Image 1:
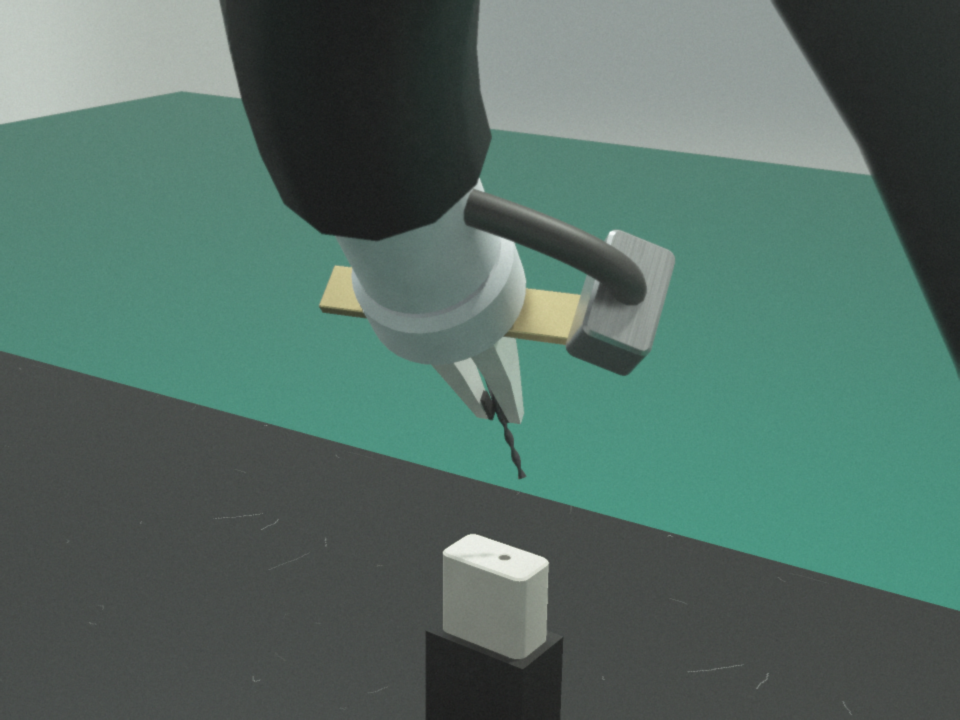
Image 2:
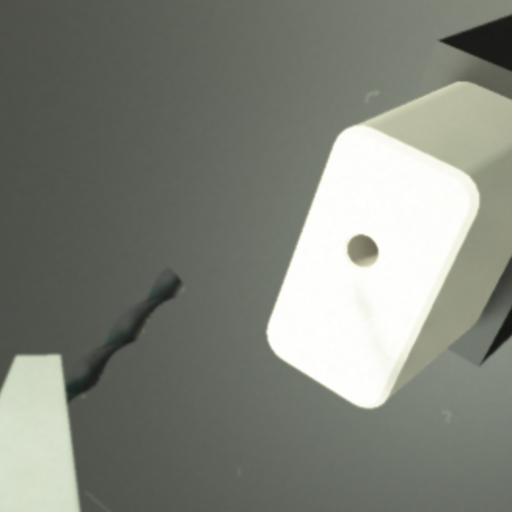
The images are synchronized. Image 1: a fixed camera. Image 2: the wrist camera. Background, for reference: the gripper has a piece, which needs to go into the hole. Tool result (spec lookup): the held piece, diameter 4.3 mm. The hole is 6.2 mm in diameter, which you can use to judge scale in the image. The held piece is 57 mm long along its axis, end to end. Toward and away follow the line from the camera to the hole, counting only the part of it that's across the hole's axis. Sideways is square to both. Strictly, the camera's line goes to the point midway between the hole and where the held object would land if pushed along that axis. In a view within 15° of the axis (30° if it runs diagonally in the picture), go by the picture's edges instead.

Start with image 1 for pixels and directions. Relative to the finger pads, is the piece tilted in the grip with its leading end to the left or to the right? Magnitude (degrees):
right, 20°
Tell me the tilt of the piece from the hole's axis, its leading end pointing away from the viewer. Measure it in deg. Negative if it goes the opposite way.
-7
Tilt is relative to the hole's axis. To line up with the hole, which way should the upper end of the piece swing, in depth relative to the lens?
Toward the lens
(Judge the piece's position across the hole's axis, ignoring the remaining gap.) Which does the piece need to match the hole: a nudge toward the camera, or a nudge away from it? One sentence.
It needs a nudge toward the camera.
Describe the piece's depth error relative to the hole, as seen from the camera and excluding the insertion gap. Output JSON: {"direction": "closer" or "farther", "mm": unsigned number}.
{"direction": "farther", "mm": 10.8}
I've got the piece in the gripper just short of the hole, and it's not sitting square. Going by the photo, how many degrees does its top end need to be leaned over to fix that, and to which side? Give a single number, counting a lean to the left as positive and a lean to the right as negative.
-19°
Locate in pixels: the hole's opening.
(504, 557)
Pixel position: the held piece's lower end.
(522, 478)
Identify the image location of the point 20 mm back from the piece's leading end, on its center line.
(509, 440)
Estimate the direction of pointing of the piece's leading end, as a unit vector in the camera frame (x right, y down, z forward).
[0.31, 0.93, 0.21]
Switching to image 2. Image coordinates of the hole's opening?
(361, 251)
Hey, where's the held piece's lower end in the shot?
(175, 278)
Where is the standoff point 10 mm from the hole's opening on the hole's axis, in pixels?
(333, 269)
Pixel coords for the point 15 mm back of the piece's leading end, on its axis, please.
(117, 340)
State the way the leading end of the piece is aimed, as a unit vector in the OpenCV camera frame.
[0.61, -0.65, 0.46]
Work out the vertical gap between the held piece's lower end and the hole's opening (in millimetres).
37.5 mm
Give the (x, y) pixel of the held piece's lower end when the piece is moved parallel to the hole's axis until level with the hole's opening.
(299, 214)
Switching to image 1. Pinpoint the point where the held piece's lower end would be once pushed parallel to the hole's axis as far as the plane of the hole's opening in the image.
(520, 547)
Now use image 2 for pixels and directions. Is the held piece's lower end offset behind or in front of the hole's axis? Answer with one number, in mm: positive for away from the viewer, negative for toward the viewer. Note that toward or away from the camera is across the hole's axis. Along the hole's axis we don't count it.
7.3
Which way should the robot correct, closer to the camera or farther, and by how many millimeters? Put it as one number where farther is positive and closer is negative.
-7.3 mm
